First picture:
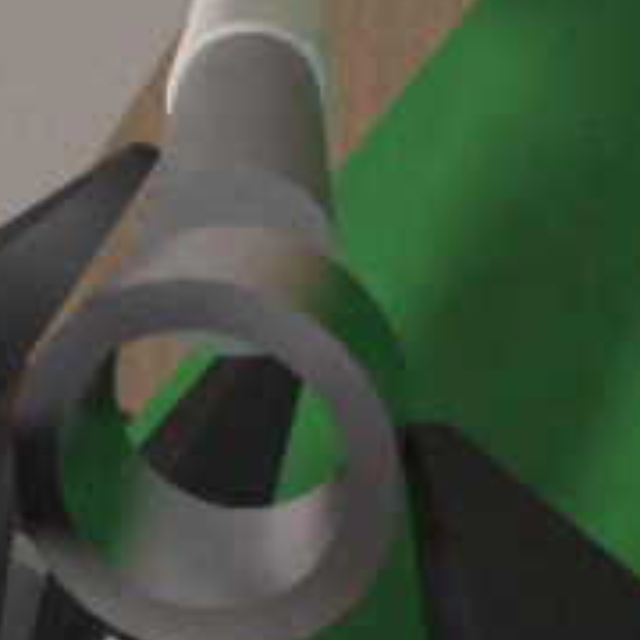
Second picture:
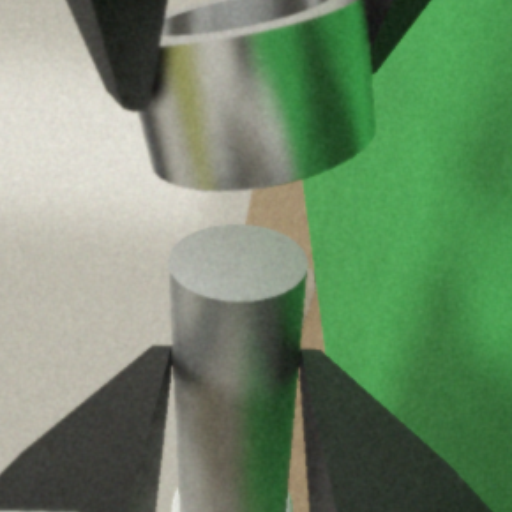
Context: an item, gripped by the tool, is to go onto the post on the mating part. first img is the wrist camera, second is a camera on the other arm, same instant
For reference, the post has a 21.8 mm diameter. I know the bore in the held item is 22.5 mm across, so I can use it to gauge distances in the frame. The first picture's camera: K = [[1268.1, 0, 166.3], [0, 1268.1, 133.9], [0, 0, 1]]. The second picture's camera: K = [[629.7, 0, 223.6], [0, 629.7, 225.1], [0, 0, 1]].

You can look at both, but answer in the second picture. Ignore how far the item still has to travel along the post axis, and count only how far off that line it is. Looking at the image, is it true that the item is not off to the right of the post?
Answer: No
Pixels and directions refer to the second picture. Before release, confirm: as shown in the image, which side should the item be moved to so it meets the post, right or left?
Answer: Left
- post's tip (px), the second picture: (237, 259)
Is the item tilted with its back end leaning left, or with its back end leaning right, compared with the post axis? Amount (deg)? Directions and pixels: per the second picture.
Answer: 11° left
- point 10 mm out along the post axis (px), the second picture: (239, 202)
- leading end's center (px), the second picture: (261, 142)
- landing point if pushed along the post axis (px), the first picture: (243, 294)
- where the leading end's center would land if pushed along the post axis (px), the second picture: (256, 268)
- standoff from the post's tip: 20.6 mm
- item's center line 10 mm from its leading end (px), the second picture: (248, 70)
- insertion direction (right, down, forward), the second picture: [-0.01, 0.86, 0.50]
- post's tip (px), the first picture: (233, 262)
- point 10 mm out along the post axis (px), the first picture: (229, 303)
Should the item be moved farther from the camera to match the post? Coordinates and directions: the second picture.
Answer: Yes
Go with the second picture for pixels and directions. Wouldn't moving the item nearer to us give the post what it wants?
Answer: No
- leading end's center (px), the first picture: (236, 390)
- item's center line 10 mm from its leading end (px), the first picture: (215, 433)
